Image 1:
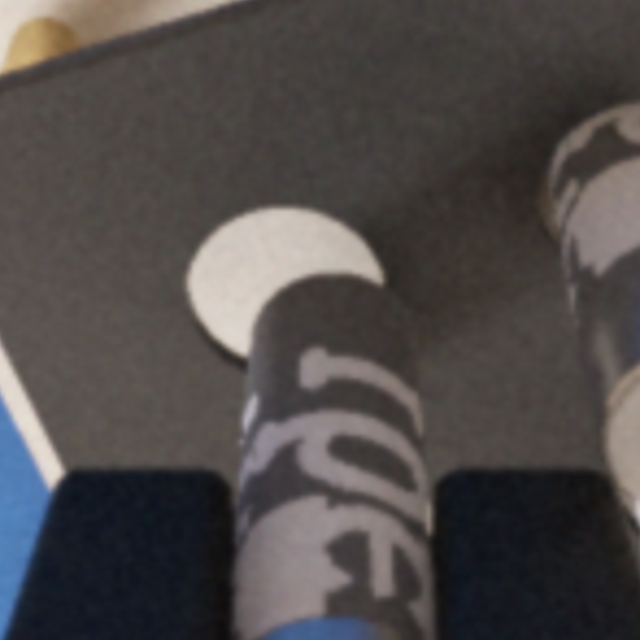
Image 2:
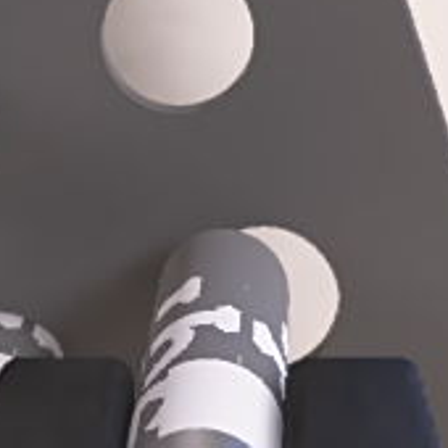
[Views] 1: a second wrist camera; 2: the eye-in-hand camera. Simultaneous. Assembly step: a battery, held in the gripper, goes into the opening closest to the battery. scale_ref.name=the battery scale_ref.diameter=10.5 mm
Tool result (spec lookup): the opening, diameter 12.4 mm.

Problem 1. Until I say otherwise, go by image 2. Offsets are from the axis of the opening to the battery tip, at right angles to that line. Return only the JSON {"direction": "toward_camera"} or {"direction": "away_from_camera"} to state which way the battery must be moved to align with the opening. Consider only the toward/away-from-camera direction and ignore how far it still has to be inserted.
{"direction": "away_from_camera"}

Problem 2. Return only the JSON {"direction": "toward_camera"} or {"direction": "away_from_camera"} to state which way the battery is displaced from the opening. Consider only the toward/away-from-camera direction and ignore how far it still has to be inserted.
{"direction": "toward_camera"}

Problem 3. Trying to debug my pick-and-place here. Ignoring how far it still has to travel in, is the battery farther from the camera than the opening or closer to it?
Closer

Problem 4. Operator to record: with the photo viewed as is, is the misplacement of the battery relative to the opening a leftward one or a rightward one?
Leftward
